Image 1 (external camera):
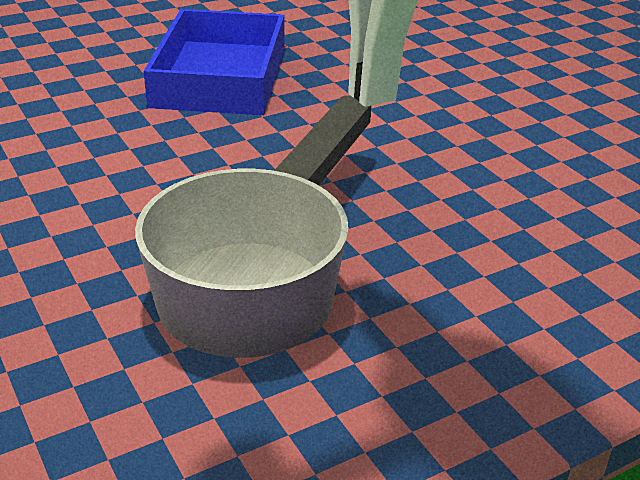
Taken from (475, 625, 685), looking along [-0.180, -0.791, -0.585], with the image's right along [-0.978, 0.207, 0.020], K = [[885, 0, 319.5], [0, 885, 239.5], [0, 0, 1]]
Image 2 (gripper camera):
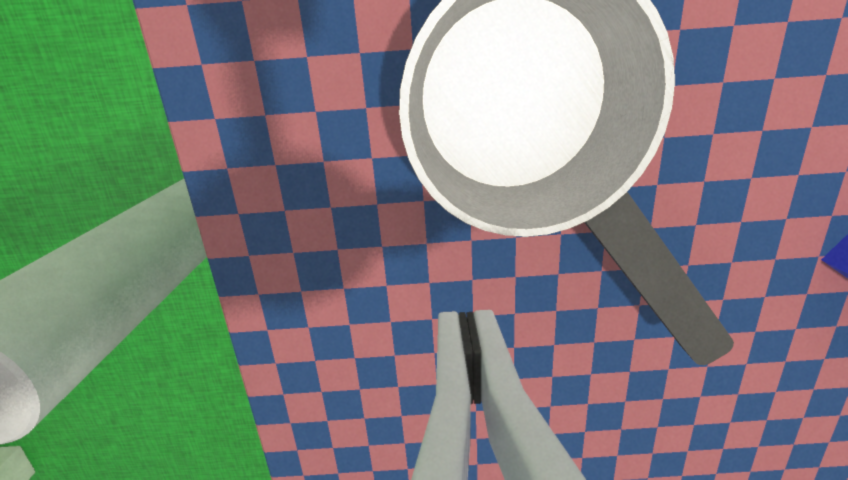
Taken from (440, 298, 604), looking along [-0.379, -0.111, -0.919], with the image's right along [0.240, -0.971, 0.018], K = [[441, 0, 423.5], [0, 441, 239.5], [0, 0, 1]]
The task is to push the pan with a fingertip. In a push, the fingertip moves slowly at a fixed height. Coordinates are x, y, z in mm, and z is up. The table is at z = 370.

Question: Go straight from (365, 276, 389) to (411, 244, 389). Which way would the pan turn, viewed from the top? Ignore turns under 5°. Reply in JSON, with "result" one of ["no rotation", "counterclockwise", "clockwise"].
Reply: {"result": "no rotation"}
